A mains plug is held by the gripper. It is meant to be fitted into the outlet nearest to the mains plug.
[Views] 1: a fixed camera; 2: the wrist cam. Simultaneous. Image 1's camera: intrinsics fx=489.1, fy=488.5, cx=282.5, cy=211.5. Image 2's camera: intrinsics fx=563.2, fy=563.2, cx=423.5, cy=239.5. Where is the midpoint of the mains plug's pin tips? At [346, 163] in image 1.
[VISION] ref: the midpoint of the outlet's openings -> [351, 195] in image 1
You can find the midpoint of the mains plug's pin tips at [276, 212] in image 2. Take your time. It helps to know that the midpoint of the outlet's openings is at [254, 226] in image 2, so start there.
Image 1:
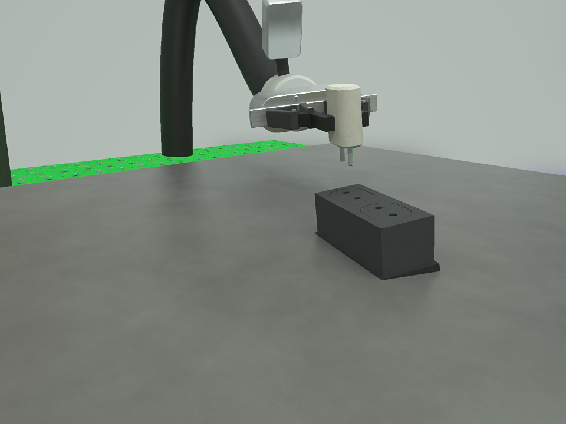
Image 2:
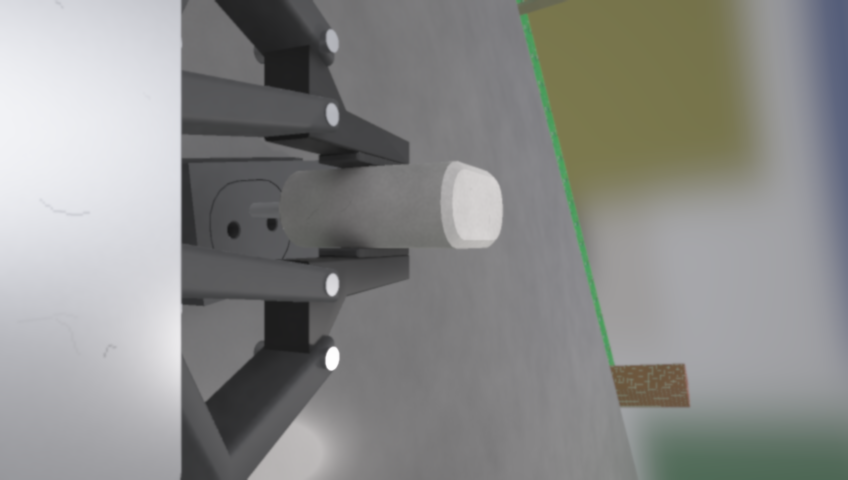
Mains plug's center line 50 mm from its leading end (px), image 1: [343, 103]
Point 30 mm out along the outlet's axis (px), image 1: [349, 159]
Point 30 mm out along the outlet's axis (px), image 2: [327, 225]
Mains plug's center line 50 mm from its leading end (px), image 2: [429, 208]
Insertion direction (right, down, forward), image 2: [-0.91, 0.00, 0.42]
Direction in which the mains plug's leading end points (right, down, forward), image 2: [-0.91, 0.00, 0.43]
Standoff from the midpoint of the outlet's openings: 23.1 mm
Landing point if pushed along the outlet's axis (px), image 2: [217, 213]
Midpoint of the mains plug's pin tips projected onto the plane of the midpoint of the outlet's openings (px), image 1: [348, 189]
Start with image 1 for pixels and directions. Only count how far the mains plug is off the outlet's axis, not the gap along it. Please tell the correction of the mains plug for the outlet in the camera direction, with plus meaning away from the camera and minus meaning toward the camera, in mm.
-16.8 mm
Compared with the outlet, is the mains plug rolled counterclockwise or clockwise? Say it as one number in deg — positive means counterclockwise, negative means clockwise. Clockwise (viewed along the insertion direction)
-8
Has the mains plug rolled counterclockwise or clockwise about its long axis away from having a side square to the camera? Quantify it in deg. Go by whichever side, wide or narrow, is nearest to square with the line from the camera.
Counterclockwise, 21°
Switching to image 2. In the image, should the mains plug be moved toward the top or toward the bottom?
Bottom
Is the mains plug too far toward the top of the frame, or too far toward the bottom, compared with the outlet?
Too far toward the top
